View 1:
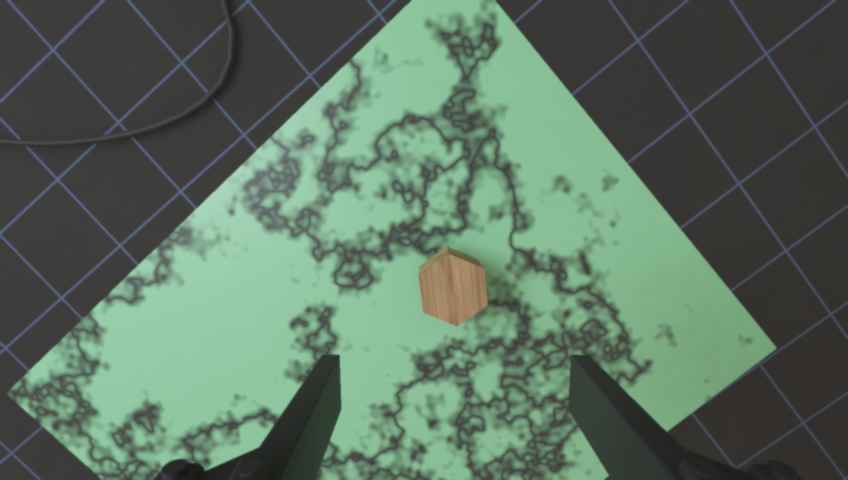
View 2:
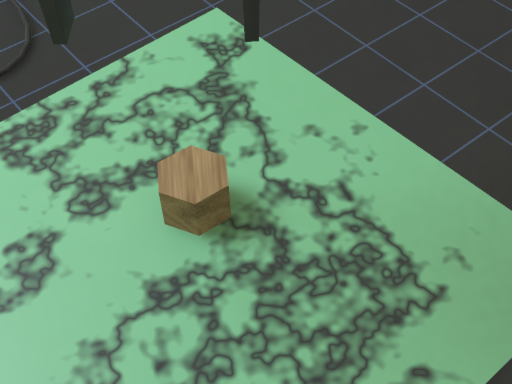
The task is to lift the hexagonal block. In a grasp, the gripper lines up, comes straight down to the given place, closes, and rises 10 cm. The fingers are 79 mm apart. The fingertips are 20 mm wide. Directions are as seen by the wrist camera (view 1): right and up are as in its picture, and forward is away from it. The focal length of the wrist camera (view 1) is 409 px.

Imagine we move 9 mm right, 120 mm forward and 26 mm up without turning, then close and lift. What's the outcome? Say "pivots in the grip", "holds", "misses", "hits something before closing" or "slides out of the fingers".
holds

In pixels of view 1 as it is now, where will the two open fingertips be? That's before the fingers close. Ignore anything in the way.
(393, 276) and (517, 276)

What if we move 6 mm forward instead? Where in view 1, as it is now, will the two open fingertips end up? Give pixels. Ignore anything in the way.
(343, 376) and (563, 377)

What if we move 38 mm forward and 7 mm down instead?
(358, 368) and (538, 368)
